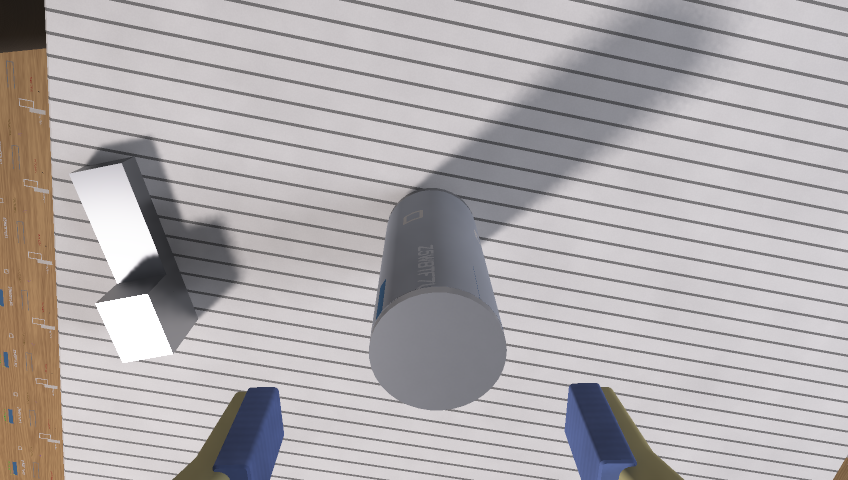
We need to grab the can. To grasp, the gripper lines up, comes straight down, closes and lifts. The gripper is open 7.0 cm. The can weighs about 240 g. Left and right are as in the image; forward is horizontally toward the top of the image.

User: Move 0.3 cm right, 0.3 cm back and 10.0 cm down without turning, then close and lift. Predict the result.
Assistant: A finger catches its edge, and pushes it aside.
